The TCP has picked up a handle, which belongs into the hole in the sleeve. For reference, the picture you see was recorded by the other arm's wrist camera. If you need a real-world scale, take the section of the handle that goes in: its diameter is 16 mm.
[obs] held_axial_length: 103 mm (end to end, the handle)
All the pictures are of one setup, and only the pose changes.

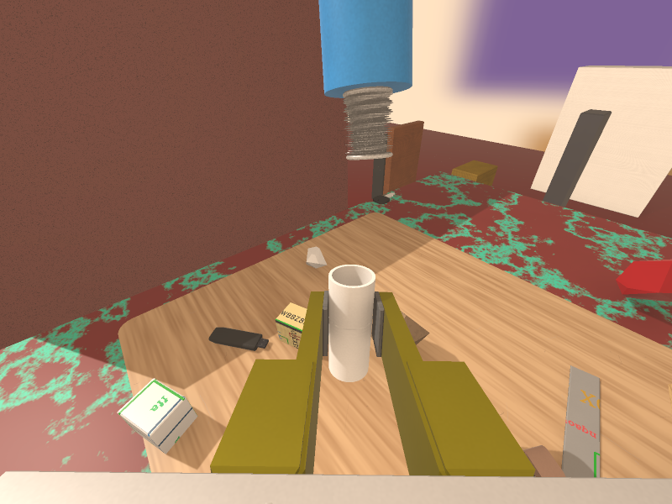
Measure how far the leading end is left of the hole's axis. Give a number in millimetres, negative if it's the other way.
-4.4

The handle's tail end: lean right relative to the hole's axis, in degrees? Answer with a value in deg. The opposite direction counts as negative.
-5

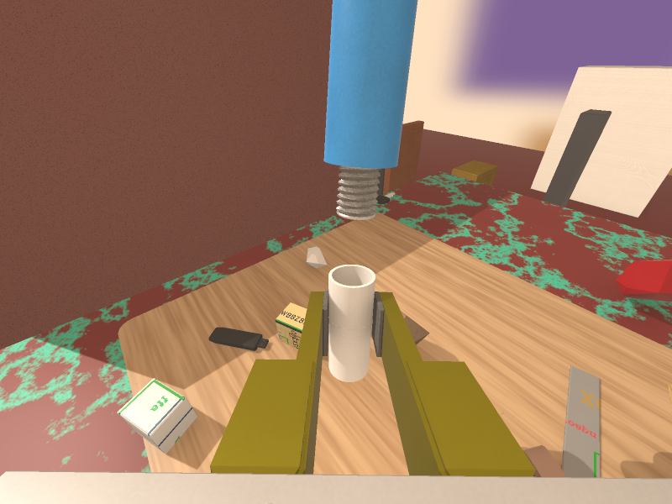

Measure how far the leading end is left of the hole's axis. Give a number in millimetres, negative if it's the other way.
-0.6

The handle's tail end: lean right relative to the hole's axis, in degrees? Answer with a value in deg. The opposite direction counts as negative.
3

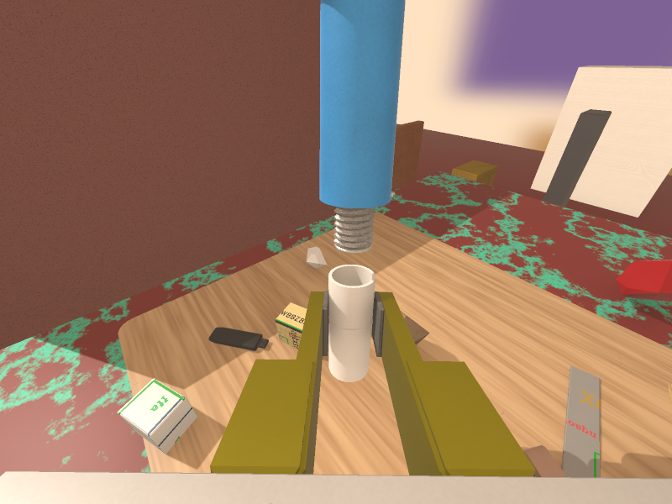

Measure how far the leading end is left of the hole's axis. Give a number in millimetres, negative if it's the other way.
0.0

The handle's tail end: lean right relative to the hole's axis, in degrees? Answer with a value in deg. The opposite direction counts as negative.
0

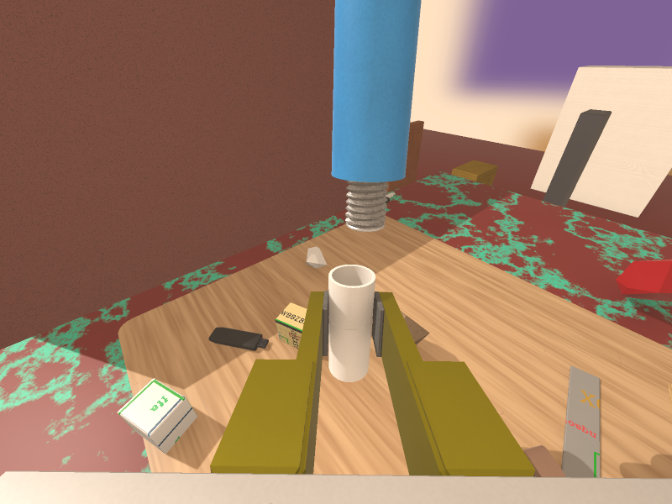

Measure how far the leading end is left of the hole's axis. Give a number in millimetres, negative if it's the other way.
-4.4

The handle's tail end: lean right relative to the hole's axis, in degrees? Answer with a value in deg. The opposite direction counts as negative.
0

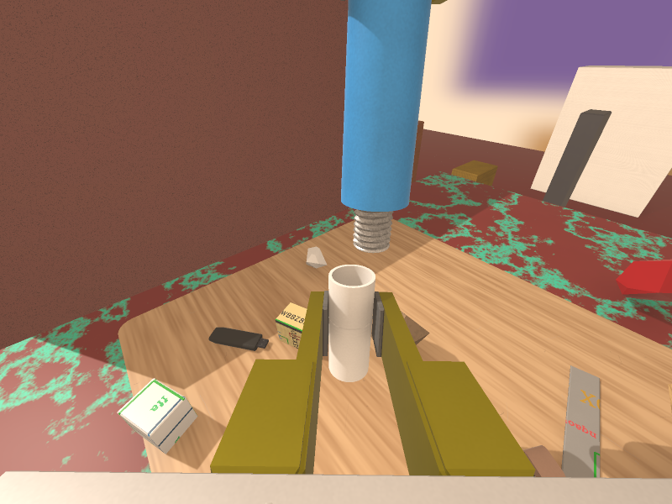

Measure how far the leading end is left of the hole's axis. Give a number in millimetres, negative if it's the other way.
-7.5

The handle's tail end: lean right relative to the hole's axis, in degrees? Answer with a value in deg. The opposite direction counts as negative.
0

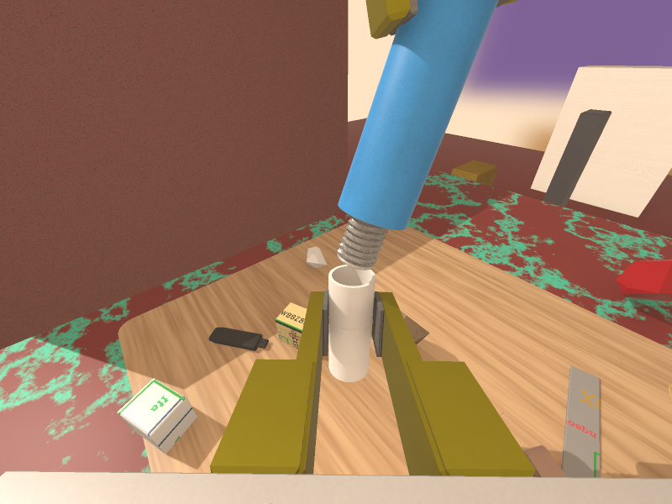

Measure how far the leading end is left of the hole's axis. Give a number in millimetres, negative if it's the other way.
-1.1

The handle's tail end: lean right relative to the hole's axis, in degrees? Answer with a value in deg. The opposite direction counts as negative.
16

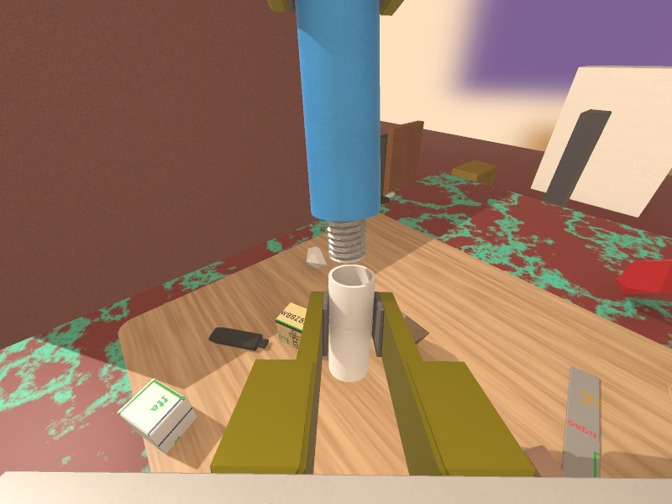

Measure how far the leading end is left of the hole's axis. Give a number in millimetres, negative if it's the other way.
2.2

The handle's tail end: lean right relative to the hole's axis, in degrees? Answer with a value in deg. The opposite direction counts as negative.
-4

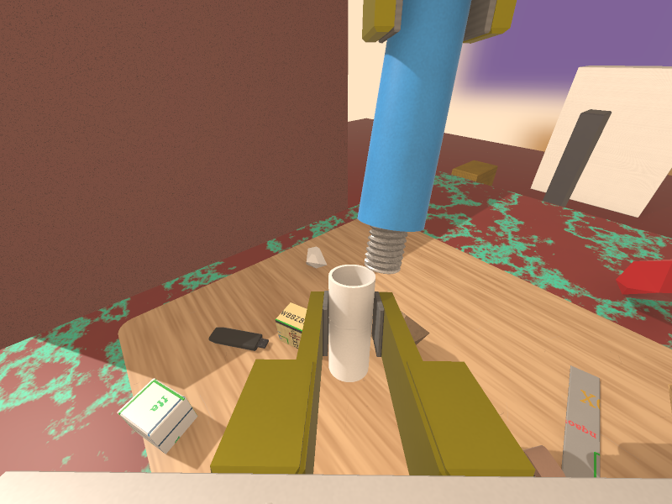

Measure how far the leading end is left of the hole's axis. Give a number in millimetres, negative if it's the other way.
-12.5

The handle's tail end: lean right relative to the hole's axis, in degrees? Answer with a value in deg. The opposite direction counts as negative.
5
